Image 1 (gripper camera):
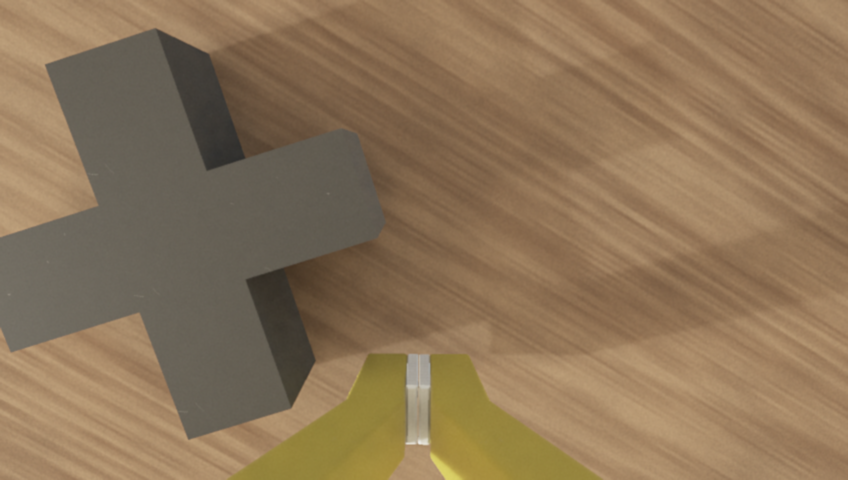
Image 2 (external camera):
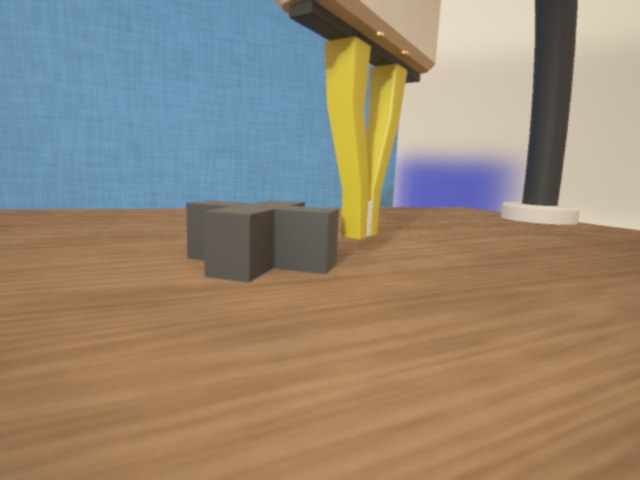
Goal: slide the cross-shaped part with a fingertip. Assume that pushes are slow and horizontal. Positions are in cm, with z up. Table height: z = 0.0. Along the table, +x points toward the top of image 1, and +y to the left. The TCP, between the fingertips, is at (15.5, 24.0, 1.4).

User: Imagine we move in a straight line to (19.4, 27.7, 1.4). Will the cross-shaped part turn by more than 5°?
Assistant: Yes.
